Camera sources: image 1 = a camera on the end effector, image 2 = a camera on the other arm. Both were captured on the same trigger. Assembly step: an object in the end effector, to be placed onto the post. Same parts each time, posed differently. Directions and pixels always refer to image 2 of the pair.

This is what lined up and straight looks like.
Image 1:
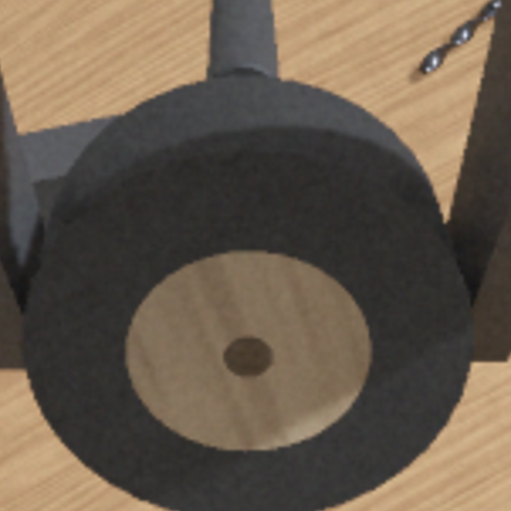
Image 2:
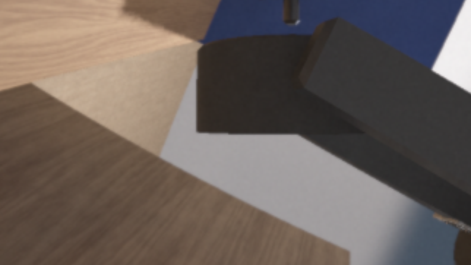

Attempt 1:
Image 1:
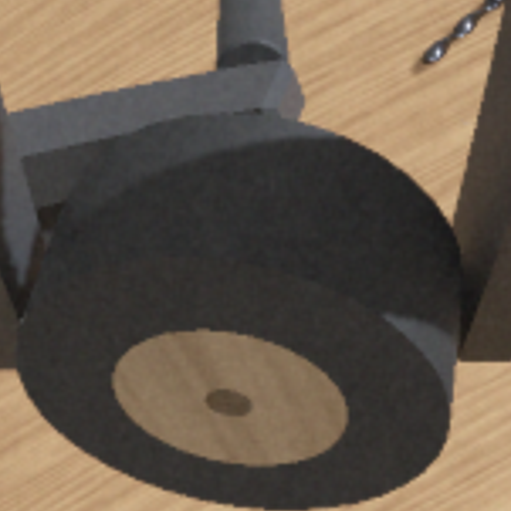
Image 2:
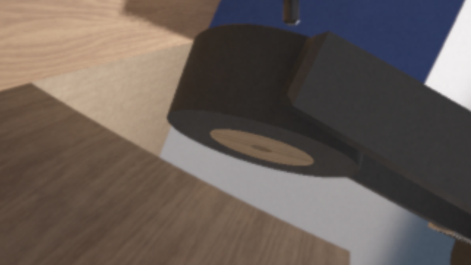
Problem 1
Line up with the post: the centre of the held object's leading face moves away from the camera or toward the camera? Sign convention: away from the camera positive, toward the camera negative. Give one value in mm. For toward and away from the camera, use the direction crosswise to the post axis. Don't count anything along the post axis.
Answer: 0.5
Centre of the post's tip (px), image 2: (291,24)
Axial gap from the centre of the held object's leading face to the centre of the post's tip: 11.7 mm

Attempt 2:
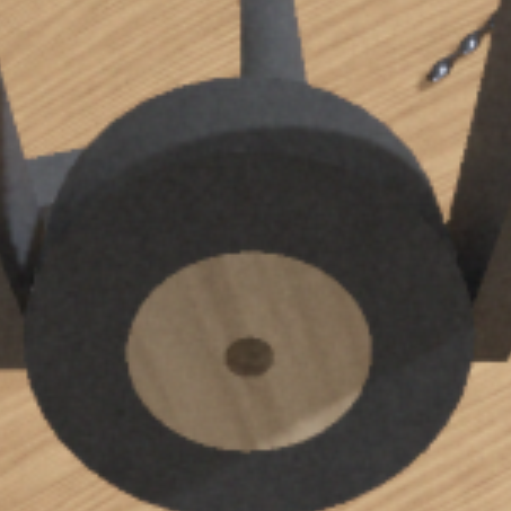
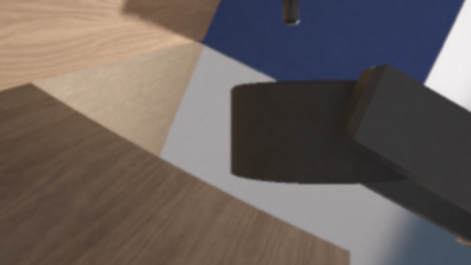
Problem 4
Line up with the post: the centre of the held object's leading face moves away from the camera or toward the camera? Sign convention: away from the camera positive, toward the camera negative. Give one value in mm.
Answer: 2.6
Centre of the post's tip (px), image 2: (291,24)
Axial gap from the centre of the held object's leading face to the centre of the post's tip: 16.1 mm

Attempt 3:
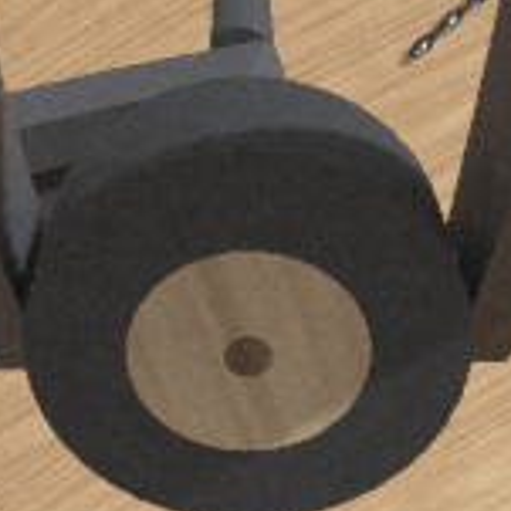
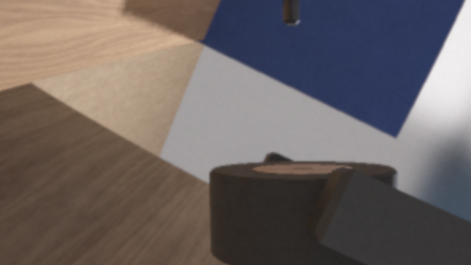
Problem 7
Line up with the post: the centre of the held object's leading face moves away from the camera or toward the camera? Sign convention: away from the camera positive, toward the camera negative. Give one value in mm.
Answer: -1.1
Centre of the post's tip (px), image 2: (291,24)
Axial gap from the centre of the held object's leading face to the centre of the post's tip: 36.1 mm

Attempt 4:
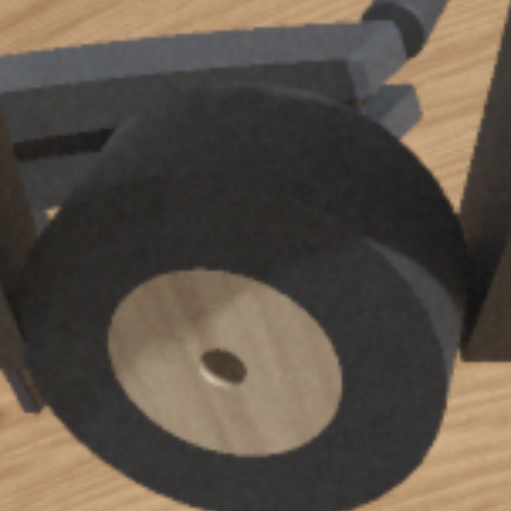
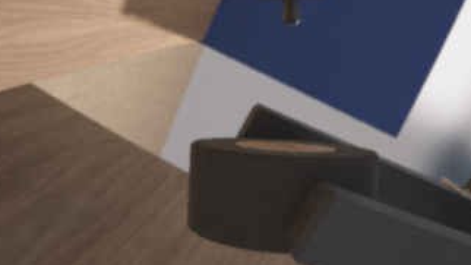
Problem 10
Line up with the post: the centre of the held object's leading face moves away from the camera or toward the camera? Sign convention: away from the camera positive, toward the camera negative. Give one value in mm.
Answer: -0.6
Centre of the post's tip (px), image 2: (291,24)
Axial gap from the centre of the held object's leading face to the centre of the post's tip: 30.5 mm

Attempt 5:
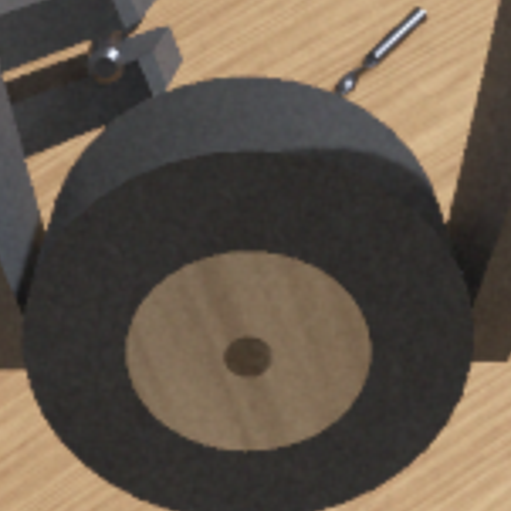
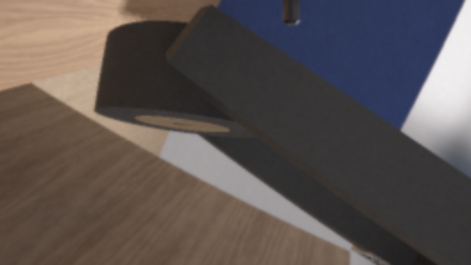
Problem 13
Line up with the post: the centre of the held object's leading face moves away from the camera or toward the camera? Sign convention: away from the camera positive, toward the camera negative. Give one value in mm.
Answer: -9.8
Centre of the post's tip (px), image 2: (291,24)
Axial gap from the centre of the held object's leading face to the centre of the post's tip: 5.1 mm
